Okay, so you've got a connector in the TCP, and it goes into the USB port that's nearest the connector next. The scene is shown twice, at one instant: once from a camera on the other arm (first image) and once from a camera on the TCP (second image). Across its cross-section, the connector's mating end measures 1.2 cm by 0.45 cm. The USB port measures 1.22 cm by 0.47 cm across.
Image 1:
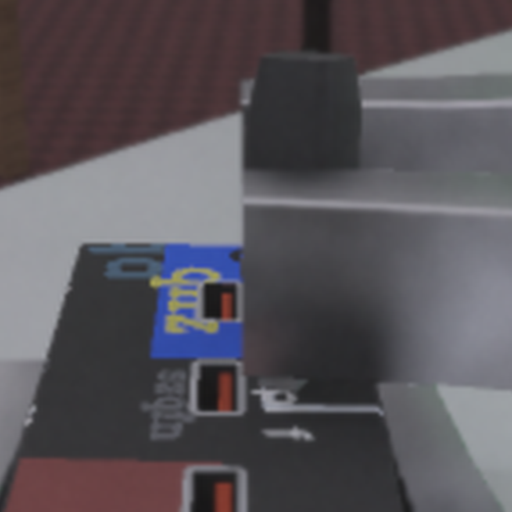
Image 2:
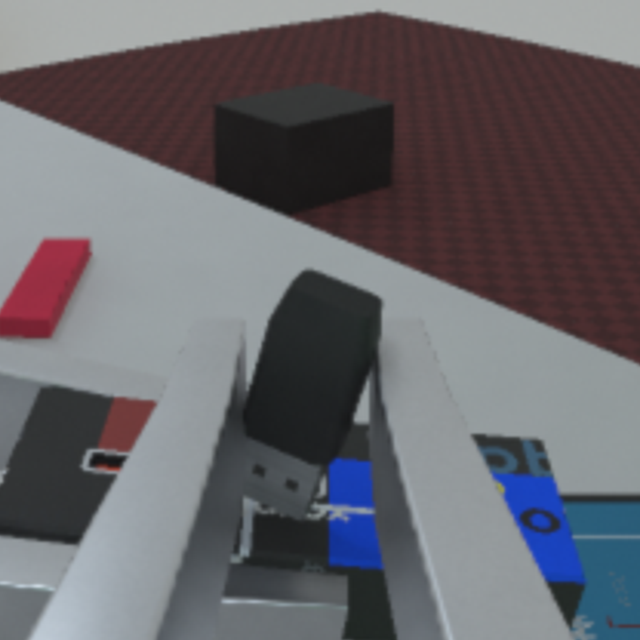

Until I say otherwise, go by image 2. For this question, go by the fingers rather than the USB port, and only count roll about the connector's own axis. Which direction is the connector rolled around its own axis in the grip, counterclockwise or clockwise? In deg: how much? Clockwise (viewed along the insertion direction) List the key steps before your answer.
Across its tip, its midline runs from (236, 483) to (307, 515)
Square in the fingers, that would run from (233, 491) to (309, 508)
So it's rolled about 20° clockwise
Answer: Clockwise, 20 degrees
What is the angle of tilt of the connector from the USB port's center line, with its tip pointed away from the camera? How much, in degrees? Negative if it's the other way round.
1
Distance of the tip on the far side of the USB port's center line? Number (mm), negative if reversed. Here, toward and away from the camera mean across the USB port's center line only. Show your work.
Image 2: tip at (271, 499), USB port at (282, 481)
Image 1: tip at (292, 376), USB port at (217, 386)
Let g be the gap along the axis, d the offset away from image 2's camera, and s the offset to the right in image 2
s ≈ -1.3 mm
In image 2 it looks -3.0 mm out along the axis: 0.82 g + 0.57 d = -3.0
In image 1 it looks 8.5 mm across the axis (right is positive): -1.0 d + 0.04 s = 8.5
Solving: g = 2.3 mm, d = -8.6 mm
Answer: -8.6
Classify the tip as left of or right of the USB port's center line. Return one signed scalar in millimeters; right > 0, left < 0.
-1.3
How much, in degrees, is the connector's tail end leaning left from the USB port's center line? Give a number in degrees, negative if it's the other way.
-9
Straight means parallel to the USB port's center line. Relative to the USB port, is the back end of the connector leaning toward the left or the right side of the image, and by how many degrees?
Toward the right side, 9 degrees
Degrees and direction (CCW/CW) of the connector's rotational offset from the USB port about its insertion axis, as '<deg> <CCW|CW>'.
19 CW
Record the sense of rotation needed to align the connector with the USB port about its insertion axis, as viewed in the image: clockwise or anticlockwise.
anticlockwise
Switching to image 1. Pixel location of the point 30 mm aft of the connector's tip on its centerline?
(306, 114)
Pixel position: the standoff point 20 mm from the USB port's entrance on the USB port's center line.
(220, 225)
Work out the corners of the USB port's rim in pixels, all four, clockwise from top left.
(198, 363), (237, 364), (237, 412), (195, 411)
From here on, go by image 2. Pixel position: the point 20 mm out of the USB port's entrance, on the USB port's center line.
(295, 373)
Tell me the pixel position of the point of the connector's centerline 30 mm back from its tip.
(324, 332)
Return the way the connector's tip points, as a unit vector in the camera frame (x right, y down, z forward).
[-0.25, 0.87, 0.42]
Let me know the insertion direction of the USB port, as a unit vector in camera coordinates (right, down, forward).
[-0.10, 0.91, 0.41]
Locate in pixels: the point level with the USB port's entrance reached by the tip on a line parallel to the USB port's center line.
(270, 512)
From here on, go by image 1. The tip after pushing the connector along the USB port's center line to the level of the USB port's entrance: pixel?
(291, 394)
